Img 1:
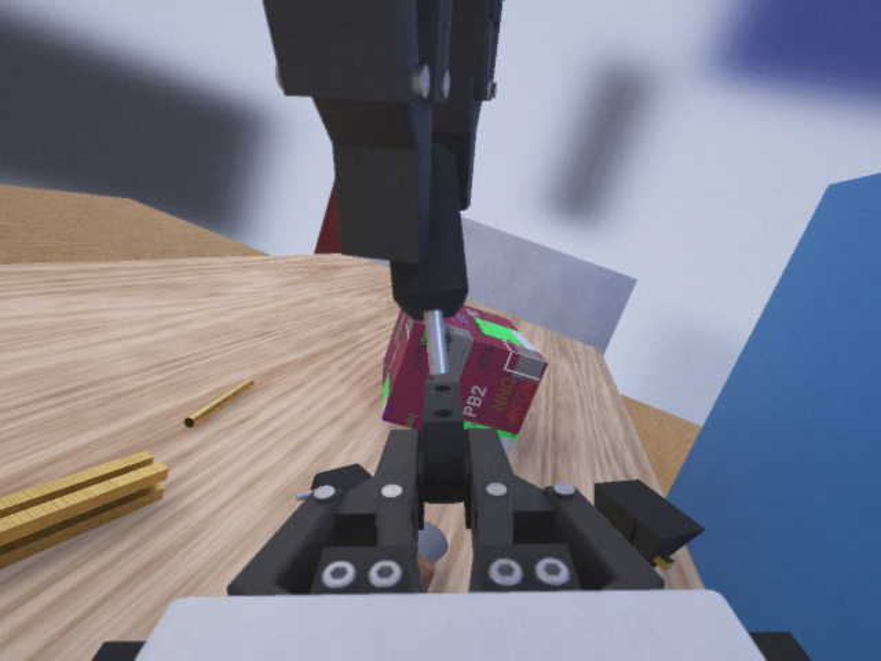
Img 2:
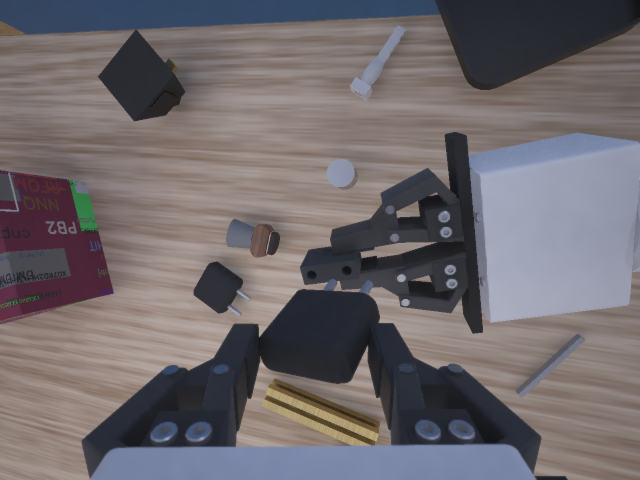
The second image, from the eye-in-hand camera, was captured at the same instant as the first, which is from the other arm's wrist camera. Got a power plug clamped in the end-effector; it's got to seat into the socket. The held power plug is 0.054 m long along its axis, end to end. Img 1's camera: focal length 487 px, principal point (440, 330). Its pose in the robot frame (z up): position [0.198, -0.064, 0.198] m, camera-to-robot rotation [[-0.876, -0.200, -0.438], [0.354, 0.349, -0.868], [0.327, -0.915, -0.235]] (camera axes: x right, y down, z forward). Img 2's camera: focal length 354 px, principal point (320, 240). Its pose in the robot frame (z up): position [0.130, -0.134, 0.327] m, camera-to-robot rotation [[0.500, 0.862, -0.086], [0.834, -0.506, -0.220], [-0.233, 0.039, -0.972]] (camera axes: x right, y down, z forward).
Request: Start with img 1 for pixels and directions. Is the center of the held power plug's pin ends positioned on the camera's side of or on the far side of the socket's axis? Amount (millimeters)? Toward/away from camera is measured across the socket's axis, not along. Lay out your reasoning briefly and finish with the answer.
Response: Img 1: tip at (439, 374), socket at (442, 400)
Img 2: tip at (351, 282), socket at (329, 272)
Let g be the gap along the axis, d the offset away from img 1's camera, and s the offset to the right in img 1
s ≈ -0.8 mm
In img 1 it looks 6.5 mm out along the axis: 0.93 g + 0.37 d = 6.5
In img 2 it looks 11.6 mm across the axis (right is positive): -0.88 d - 0.48 s = 11.6
Solving: g = 12.1 mm, d = -12.7 mm
Answer: 12.7 mm to the camera's side
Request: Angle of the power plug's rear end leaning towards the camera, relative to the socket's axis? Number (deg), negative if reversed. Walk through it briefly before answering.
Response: If it were straight, the power plug would be seen about 71° from end-on
It's seen about 89° from end-on
Its rear end leans 89 - 71 = 18° away from the camera, so its tip points towards the camera
Answer: -18
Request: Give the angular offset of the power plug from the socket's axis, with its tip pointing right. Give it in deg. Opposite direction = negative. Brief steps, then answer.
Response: Tip at (439, 374)
30 mm back along its center line: (427, 260)
If it were straight, that would be at (437, 257)
The difference has a component of 10.1 px left
At about 3.95 px/mm, that's 10.1 / 3.95 = 2.6 mm
Its rear end leans asin(2.6 / 30) = 5° that way, so its tip points right
Answer: 5
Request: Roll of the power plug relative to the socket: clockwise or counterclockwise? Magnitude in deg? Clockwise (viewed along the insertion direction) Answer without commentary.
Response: 1 deg counterclockwise
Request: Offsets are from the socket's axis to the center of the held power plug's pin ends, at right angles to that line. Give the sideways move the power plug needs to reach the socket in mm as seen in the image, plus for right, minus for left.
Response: +0.8 mm
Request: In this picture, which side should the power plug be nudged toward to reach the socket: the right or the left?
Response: It should be nudged toward the right.
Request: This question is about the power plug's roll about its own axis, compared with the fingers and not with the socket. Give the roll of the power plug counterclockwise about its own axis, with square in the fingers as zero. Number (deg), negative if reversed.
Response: 18
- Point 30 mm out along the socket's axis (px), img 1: (441, 298)
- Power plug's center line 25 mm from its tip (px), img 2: (329, 315)
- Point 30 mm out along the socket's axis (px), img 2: (318, 303)
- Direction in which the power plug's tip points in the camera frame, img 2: [0.44, -0.48, 0.76]
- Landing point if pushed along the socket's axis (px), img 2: (353, 271)
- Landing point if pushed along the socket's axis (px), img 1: (440, 418)
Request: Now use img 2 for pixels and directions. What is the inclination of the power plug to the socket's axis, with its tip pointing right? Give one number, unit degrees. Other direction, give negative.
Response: 14
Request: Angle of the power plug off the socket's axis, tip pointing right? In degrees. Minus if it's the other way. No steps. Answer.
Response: 14
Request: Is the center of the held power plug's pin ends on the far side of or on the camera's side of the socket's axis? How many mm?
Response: 4.8 mm to the camera's side
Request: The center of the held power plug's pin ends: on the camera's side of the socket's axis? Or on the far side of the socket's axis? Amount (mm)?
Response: 4.8 mm to the camera's side
